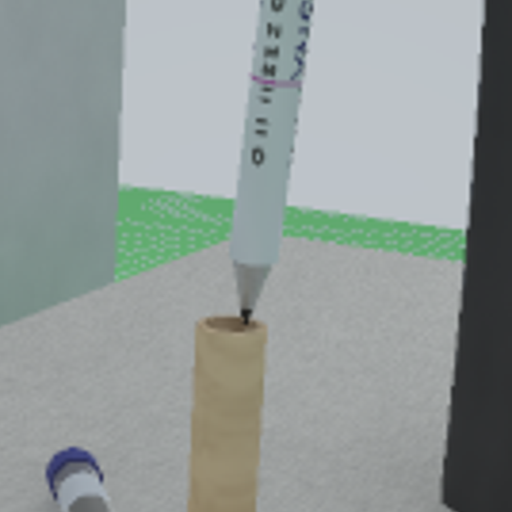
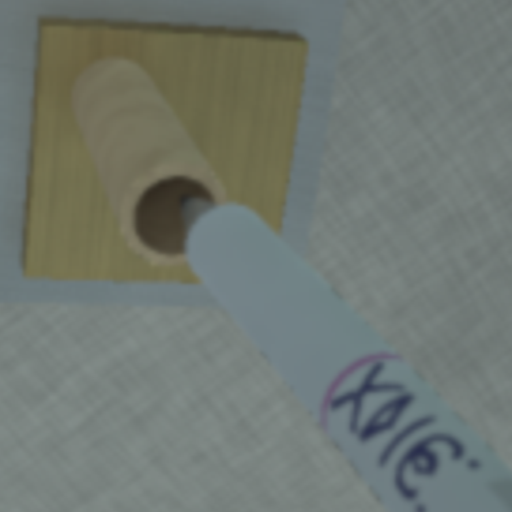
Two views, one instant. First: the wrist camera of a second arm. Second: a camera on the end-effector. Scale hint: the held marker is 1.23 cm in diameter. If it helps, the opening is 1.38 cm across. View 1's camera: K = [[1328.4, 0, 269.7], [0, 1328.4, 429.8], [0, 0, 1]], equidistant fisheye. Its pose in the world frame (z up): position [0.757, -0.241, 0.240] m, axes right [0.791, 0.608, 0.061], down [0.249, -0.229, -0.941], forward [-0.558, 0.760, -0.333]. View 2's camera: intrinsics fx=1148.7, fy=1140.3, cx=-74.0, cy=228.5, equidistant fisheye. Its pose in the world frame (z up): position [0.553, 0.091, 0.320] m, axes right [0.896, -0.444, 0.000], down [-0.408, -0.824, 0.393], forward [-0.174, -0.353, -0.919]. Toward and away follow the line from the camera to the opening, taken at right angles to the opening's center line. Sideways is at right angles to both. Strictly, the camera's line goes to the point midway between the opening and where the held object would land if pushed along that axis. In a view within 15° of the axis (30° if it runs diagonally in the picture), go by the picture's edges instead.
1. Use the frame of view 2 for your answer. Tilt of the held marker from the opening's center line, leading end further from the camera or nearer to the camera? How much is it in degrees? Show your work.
If it were straight, the held marker would be seen about 25° from end-on
It's seen about 30° from end-on
Its back end leans 30 - 25 = 5° further from the camera, so its leading end points nearer to the camera
Answer: nearer, 5°

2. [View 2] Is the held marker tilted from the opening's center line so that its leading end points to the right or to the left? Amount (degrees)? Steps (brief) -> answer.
Leading end at [183, 198]
50 mm back along its center line: [322, 348]
If it were straight, that would be at [266, 352]
The difference has a component of 52.0 px to the right
At about 8.21 px/mm, that's 52.0 / 8.21 = 6.3 mm
Its back end leans asin(6.3 / 50) = 7° that way, so its leading end points to the left
Answer: left, 7°
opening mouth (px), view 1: [231, 324]
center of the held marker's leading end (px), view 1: [244, 323]
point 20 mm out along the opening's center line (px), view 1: [236, 246]
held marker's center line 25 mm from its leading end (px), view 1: [257, 229]
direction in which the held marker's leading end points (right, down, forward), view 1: [-0.12, 0.88, 0.45]
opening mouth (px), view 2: [175, 216]
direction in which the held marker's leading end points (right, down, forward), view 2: [-0.15, -0.39, 0.91]
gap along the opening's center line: 0.2 mm
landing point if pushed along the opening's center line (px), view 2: [182, 197]
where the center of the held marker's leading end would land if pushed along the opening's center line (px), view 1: [244, 324]

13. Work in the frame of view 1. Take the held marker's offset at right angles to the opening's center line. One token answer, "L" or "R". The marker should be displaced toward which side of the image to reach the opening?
L

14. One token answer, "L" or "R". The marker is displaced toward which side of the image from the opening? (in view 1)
R
